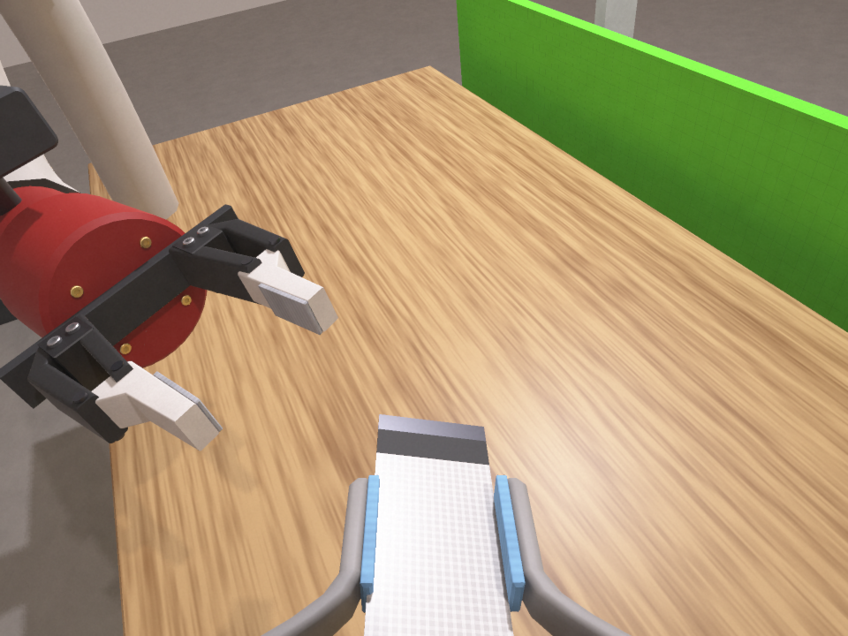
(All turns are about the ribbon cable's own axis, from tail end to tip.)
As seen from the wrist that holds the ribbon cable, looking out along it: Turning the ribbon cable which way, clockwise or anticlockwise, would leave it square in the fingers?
anticlockwise

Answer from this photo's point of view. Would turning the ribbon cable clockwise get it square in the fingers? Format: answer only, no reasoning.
no

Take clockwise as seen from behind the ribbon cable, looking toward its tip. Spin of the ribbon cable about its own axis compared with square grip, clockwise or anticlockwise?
clockwise
